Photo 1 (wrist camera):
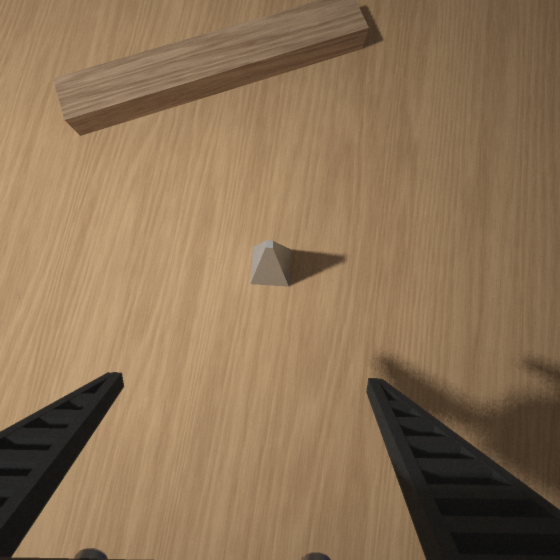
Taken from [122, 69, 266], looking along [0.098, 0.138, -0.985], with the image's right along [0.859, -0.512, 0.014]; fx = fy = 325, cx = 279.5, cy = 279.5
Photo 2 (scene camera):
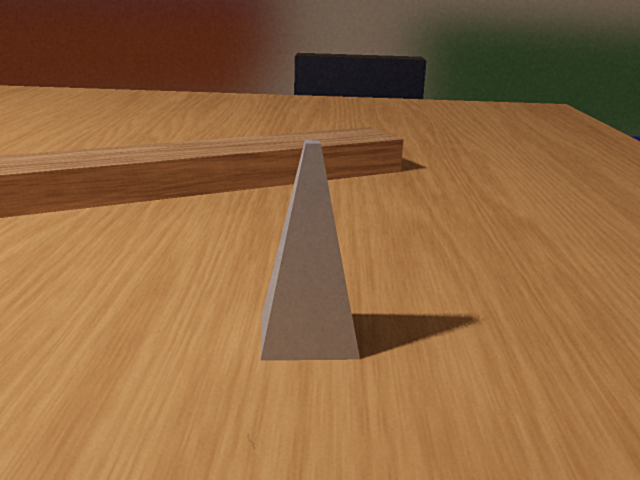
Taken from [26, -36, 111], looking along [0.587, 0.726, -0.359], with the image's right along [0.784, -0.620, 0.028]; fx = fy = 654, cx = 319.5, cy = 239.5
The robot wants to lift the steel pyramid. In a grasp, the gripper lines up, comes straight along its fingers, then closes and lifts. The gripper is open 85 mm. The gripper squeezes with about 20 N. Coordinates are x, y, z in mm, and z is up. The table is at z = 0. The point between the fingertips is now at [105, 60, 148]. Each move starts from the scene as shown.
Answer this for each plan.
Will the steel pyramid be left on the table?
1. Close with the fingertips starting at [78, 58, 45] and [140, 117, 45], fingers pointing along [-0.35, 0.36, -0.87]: Yes.
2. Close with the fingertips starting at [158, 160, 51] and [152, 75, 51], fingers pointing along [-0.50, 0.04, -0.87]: Yes.
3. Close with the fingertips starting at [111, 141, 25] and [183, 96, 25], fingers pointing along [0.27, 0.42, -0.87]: No.
